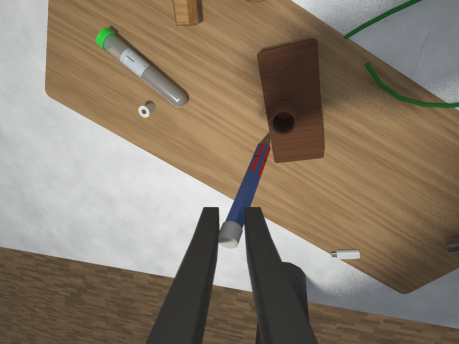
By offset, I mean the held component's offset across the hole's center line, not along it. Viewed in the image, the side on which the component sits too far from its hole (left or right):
Left
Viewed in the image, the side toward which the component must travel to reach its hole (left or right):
Right
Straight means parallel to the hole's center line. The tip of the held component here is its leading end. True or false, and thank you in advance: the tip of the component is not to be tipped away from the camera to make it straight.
False
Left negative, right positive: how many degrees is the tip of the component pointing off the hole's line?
7°
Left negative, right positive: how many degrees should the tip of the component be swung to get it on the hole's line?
-7°
